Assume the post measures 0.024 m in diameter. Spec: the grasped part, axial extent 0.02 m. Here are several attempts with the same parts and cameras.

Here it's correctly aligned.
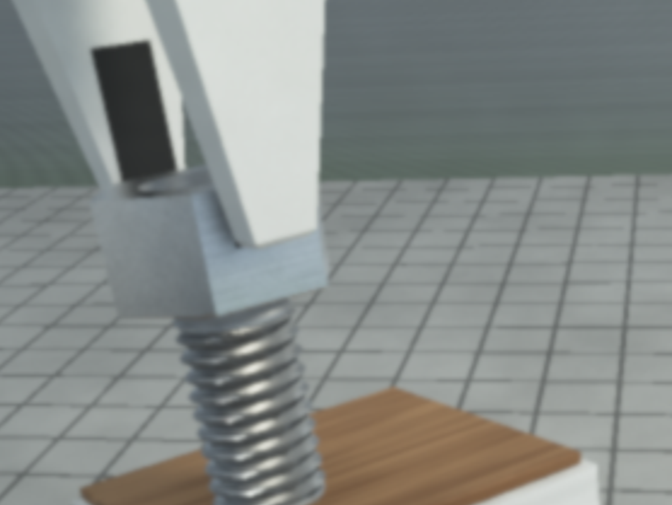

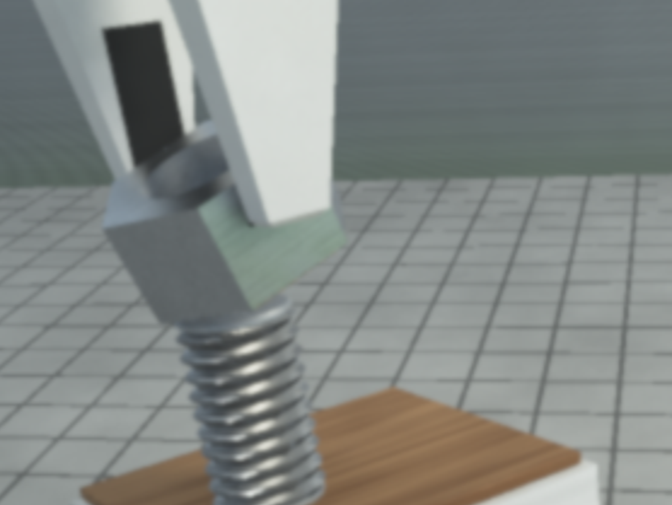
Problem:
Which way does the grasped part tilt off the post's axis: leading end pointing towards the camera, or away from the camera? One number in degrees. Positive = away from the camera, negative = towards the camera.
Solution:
12

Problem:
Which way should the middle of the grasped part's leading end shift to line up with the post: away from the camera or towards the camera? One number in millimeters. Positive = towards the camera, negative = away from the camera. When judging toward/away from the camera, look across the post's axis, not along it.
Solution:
3.4

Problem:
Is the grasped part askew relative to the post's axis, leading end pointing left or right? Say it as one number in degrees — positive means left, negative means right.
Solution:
-17

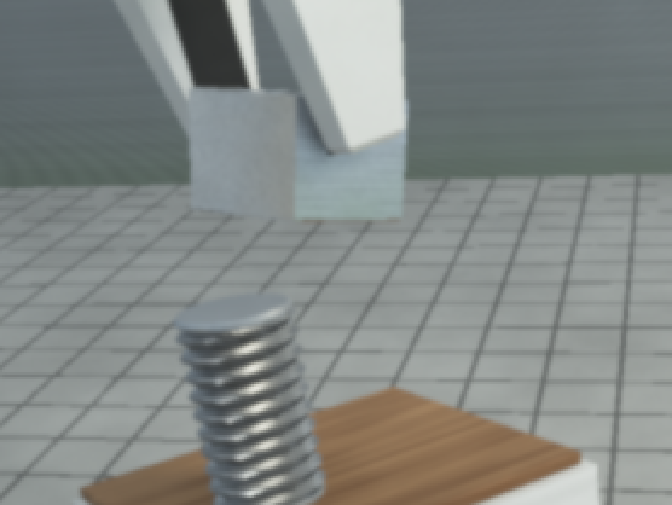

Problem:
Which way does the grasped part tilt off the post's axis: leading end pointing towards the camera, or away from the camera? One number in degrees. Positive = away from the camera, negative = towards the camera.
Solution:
-2

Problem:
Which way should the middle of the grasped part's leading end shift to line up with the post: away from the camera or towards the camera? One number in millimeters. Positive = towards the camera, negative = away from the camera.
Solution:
7.4

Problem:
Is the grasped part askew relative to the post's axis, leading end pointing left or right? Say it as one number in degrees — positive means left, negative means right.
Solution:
11

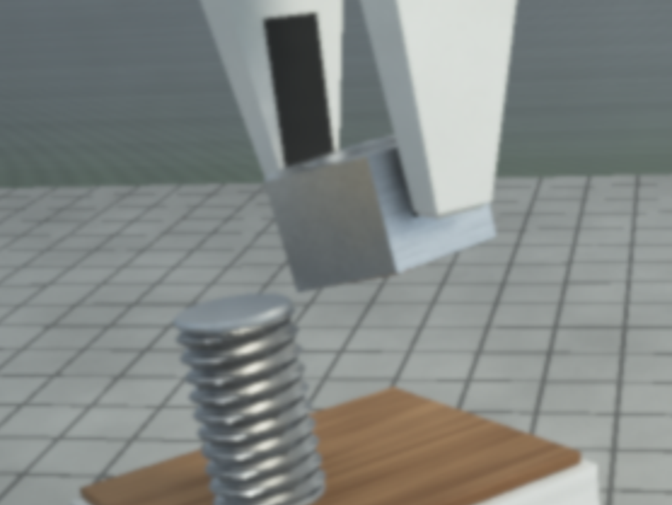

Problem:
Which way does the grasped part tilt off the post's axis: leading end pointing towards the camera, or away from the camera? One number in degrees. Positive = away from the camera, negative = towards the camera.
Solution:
-3

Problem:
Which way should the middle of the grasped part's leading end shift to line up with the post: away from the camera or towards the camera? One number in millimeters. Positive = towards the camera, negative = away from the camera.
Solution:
4.7

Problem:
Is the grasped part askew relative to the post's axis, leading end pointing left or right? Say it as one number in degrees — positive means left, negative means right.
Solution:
-7

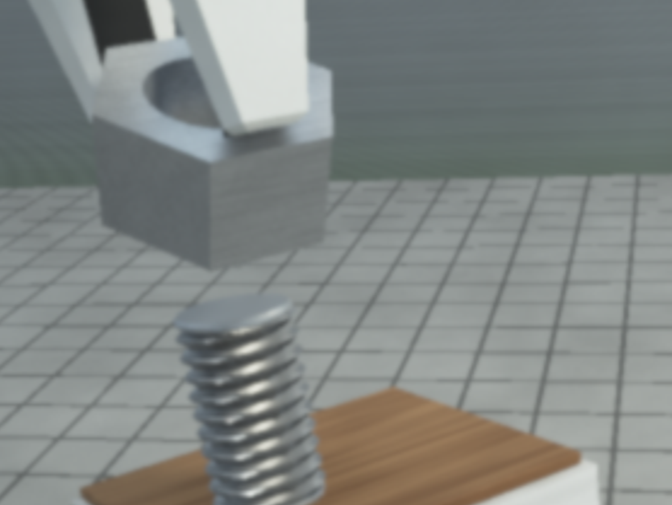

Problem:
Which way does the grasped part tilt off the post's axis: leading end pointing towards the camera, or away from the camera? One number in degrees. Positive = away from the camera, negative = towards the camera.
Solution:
25

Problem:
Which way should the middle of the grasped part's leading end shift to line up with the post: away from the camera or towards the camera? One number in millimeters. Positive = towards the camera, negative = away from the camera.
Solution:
-2.8

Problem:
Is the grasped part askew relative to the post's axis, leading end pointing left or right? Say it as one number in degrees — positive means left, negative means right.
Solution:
10

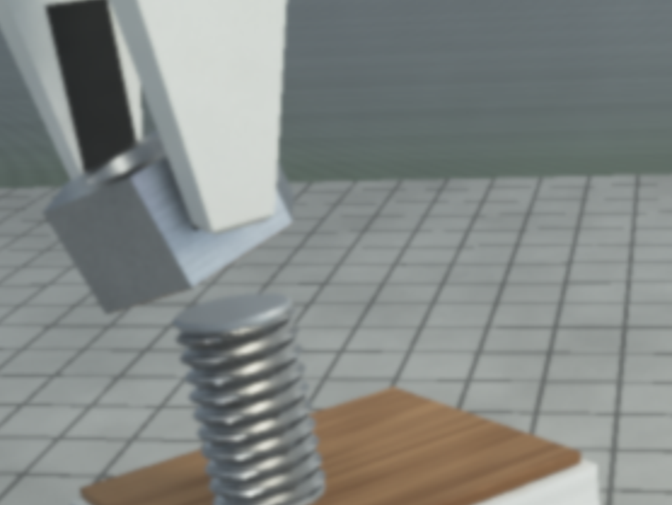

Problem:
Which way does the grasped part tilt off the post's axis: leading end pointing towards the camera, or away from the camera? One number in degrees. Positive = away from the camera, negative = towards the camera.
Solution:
3

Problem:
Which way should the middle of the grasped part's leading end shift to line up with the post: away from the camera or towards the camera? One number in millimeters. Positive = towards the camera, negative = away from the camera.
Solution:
2.7

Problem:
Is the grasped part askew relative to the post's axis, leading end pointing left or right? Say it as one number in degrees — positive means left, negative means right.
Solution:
-18

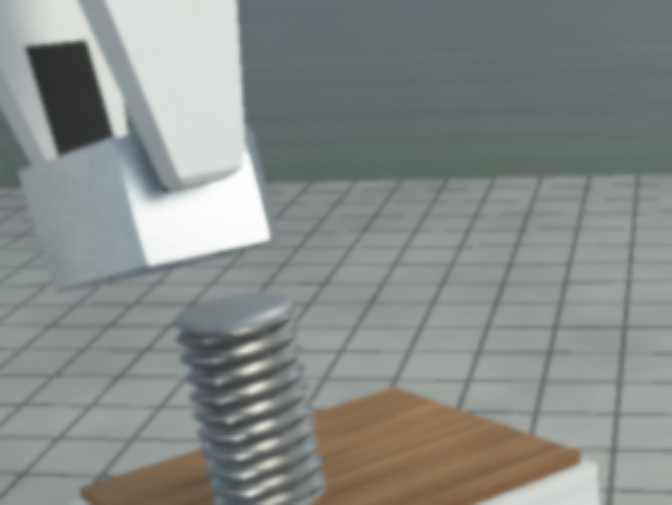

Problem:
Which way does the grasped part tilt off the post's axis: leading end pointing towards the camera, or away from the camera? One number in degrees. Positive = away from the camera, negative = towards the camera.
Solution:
-11

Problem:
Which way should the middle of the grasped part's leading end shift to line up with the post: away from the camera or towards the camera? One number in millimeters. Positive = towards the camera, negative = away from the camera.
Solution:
-4.4

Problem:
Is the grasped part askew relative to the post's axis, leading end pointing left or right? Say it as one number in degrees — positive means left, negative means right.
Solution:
-4

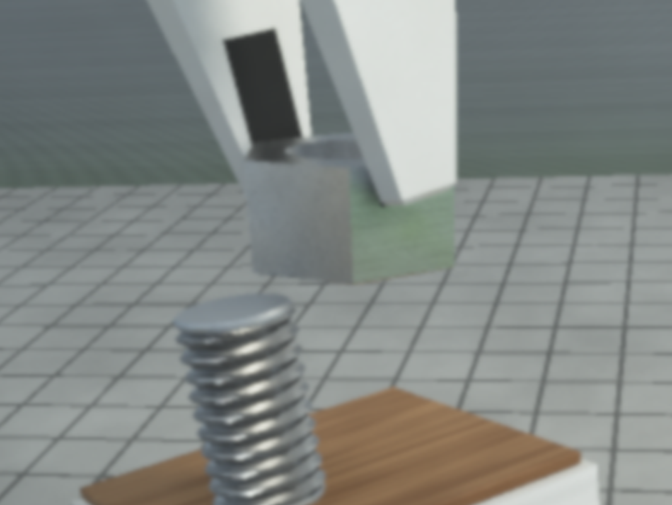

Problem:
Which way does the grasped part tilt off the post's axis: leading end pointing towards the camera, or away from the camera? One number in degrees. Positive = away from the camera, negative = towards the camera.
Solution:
3

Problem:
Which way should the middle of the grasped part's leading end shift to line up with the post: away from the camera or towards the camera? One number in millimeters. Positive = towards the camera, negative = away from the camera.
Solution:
11.0

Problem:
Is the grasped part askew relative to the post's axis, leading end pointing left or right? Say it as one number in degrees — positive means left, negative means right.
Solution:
6
